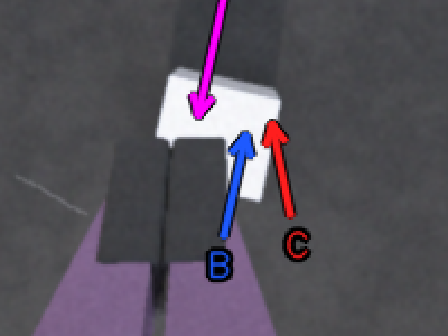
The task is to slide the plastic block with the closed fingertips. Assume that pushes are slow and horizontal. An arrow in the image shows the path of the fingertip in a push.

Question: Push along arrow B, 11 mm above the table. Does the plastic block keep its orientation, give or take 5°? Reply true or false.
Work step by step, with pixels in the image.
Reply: The push goes from (224, 235) to (245, 135).
In the image, it goes mostly up.
The center of mass is at (216, 128).
The push's line passes right of the center of mass.
Pushing up, right of the center of mass, turns it counterclockwise.
Answer: false
